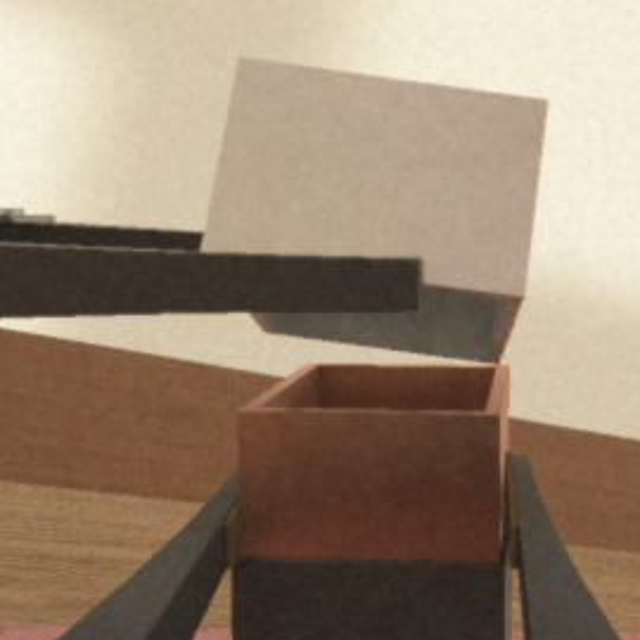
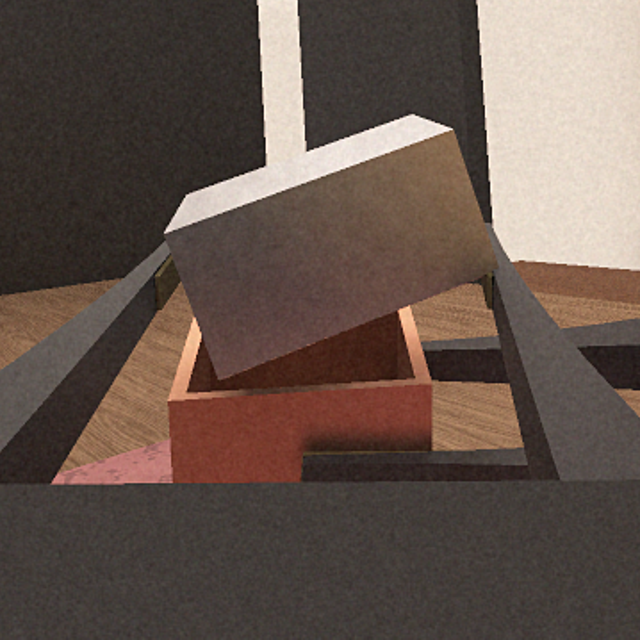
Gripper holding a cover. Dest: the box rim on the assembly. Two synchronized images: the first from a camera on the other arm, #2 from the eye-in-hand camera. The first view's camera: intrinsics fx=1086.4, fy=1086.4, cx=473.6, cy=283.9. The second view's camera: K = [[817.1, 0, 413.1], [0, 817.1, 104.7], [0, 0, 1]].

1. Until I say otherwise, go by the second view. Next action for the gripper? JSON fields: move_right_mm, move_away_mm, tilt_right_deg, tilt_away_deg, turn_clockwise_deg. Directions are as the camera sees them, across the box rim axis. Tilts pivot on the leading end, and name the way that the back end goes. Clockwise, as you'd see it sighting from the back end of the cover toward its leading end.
{"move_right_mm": -10.8, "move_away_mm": 1.3, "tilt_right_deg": 18, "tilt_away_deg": -6, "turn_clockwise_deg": 4}
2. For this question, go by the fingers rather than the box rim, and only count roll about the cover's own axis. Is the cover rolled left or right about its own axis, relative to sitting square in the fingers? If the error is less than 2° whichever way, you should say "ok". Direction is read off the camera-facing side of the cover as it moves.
right
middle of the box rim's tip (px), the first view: x=391, y=385
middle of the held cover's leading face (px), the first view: x=373, y=318
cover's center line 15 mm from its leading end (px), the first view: x=387, y=231
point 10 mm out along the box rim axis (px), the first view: x=391, y=327
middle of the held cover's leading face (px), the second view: x=351, y=292
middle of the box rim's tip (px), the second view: x=303, y=345
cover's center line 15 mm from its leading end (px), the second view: x=329, y=228
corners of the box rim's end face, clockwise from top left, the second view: x=195, y=313, x=408, y=301, x=432, y=383, x=167, y=400
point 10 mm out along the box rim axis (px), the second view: x=302, y=303
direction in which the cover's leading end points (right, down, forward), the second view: [0.32, 0.94, 0.11]
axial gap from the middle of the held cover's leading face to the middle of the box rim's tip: 1.3 cm
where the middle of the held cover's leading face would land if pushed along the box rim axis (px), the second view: x=352, y=345
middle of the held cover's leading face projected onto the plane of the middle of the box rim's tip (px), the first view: x=373, y=395
